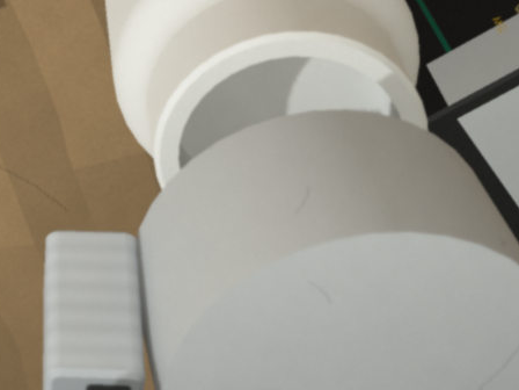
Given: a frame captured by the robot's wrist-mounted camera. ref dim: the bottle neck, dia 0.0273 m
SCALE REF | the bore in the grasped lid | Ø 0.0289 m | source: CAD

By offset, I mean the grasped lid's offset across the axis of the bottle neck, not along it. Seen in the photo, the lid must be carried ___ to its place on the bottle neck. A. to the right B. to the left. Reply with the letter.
A
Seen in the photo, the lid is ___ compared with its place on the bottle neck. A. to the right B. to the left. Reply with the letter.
B
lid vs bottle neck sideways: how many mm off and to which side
1.2 mm, left
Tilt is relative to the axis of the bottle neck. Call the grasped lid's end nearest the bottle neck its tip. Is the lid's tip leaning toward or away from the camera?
It's leaning toward the camera.
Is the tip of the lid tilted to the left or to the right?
The tip is tilted to the left.
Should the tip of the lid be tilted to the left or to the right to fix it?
The tip should be tilted to the right.
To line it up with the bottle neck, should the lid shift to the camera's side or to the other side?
the camera's side
